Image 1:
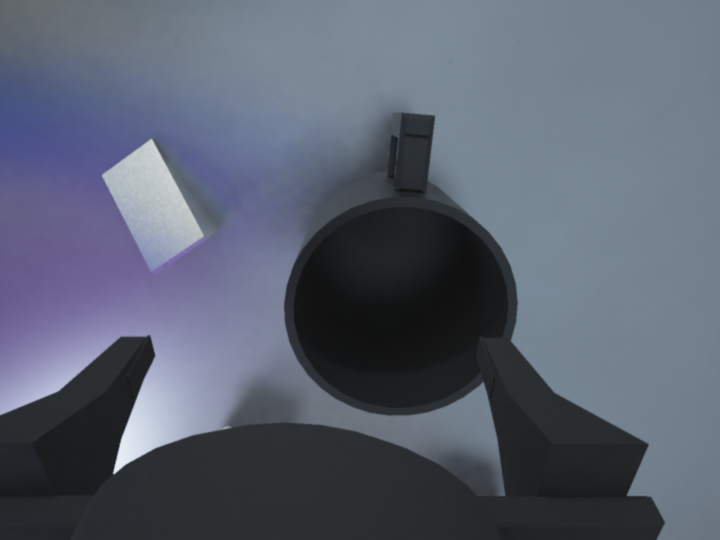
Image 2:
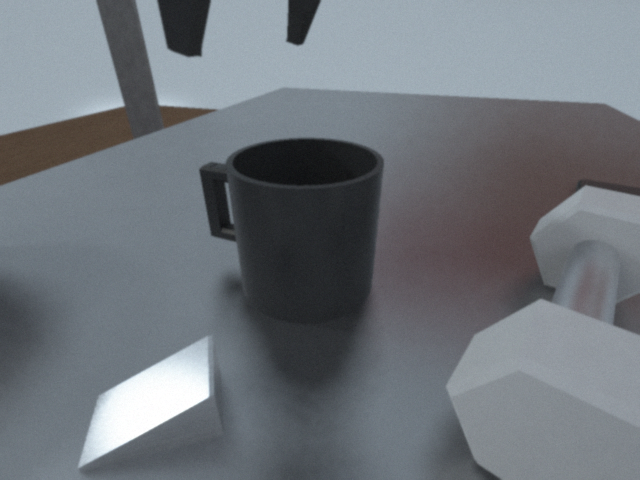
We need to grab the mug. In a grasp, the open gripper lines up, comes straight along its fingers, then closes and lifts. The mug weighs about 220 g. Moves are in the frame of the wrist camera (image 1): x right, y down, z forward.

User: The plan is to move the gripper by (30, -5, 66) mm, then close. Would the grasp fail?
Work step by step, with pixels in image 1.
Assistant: Open fingertips: (299, 307) and (518, 308)
Their height above the table: 72 mm
Way in: a finger hits the mug at (295, 331).
Answer: Yes

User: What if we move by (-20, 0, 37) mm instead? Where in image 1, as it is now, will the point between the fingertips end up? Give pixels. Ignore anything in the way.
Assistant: (264, 330)

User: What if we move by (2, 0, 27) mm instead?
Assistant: (328, 333)

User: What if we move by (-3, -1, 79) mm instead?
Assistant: (324, 315)
